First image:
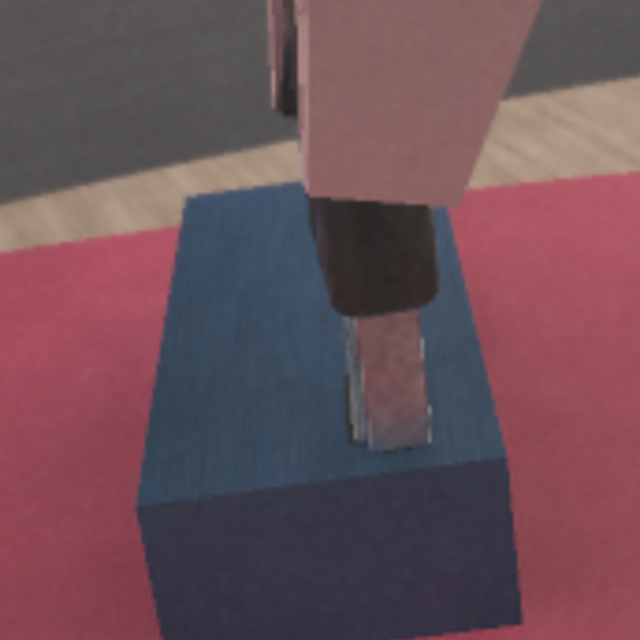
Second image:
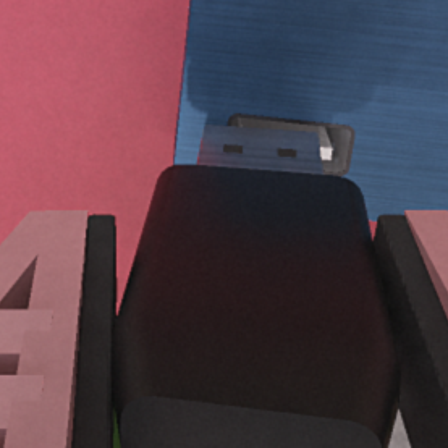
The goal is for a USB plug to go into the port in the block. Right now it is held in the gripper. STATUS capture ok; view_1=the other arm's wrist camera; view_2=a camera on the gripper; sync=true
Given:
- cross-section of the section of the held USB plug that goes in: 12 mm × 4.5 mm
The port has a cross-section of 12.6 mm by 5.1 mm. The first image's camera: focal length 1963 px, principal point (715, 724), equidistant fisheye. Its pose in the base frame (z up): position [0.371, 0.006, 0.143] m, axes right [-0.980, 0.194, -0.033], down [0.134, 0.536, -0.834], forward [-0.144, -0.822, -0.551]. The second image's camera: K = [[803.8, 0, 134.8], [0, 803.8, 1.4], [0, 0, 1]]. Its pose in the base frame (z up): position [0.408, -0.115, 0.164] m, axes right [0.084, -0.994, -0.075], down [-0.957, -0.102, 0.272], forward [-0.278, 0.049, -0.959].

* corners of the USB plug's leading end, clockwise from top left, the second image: (204, 123), (318, 131), (316, 170), (203, 161)

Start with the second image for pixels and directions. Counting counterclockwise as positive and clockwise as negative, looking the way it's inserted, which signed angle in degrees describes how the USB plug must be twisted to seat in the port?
-5°

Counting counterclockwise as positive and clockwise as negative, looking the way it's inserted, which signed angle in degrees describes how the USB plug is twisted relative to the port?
5°
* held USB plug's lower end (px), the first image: (389, 411)

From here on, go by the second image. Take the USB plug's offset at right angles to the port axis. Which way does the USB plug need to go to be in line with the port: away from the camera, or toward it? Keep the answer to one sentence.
It needs to go away from the camera.
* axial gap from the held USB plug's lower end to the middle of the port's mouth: 1 mm

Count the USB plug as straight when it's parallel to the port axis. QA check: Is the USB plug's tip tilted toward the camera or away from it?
The tip is tilted 2° away from the camera.

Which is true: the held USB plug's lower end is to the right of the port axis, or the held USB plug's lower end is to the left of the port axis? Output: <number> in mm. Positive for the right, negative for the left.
-3
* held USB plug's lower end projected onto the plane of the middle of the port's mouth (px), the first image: (390, 419)
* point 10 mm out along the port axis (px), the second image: (299, 191)

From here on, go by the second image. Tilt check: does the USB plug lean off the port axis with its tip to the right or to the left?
right

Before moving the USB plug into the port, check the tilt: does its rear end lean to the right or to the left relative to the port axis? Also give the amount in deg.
left, 5°
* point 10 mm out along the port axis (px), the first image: (370, 277)
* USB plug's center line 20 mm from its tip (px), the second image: (255, 251)
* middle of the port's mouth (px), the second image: (288, 145)
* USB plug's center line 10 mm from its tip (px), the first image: (375, 287)
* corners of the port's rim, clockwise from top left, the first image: (348, 375), (414, 367), (425, 433), (353, 442)
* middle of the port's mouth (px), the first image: (385, 403)
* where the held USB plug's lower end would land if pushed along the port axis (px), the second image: (259, 143)
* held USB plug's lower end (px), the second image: (259, 146)

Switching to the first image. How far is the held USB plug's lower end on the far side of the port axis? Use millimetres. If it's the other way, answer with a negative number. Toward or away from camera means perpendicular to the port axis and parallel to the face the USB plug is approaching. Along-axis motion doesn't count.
-3

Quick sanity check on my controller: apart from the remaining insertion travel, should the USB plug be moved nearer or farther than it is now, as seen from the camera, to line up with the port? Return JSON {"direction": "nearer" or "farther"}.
{"direction": "farther"}
